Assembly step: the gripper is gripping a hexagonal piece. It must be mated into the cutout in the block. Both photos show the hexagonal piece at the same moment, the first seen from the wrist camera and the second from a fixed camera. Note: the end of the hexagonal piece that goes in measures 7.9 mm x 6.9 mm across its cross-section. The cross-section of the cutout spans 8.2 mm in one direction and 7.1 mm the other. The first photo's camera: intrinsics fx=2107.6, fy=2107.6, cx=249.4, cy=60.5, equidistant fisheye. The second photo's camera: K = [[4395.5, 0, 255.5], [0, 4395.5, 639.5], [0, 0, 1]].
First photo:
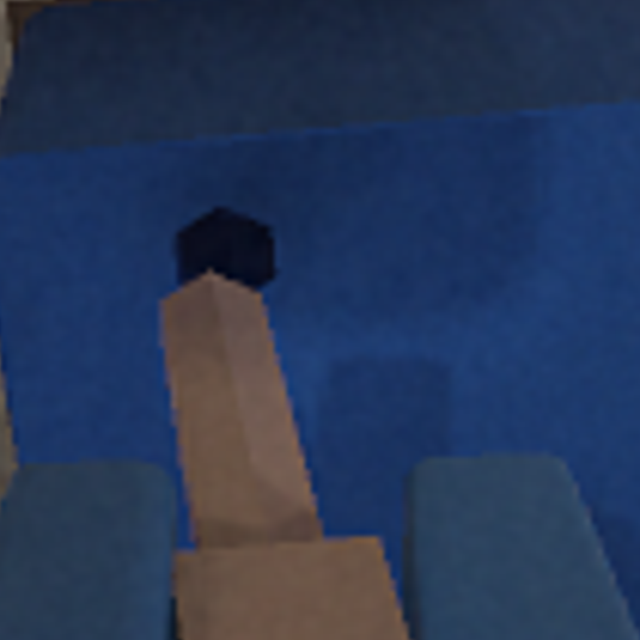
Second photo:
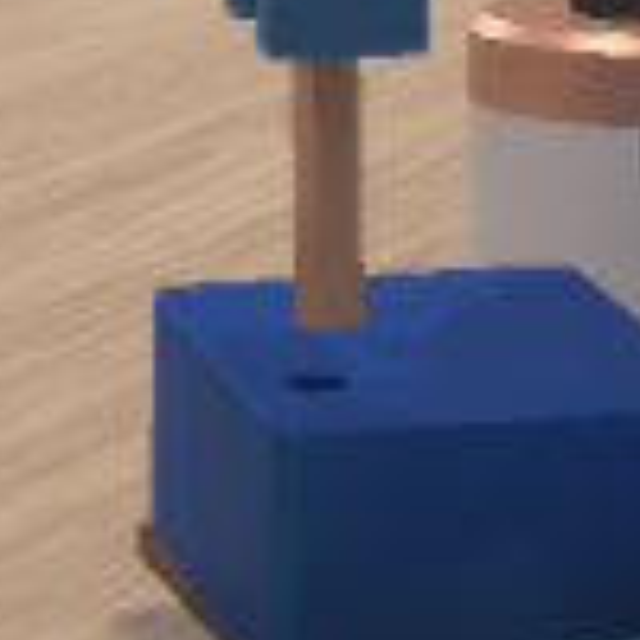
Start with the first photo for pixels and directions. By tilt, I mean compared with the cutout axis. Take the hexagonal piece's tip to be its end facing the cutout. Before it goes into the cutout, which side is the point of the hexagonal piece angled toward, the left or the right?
It's angled toward the left.
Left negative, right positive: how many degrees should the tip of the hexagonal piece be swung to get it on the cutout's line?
6.7°
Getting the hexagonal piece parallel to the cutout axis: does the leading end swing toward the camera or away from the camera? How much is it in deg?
1.5 degrees toward
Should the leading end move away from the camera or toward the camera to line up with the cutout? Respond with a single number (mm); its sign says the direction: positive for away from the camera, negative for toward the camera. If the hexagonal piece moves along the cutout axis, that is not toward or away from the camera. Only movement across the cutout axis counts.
-1
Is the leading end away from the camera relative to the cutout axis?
yes
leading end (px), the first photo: [211, 322]
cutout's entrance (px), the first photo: [224, 256]
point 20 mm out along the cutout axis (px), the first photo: [219, 398]
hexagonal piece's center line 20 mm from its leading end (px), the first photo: [242, 473]
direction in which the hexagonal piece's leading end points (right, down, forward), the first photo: [-0.11, -0.35, 0.93]
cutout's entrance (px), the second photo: [315, 382]
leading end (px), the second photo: [330, 323]
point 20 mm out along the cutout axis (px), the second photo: [319, 214]
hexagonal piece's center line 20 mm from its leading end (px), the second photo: [327, 149]
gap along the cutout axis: 7 mm
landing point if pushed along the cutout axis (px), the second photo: [328, 384]
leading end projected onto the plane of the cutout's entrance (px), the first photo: [214, 274]
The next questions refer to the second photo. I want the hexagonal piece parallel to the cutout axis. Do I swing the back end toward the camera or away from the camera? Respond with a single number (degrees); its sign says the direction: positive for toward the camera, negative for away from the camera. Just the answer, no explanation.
6.5
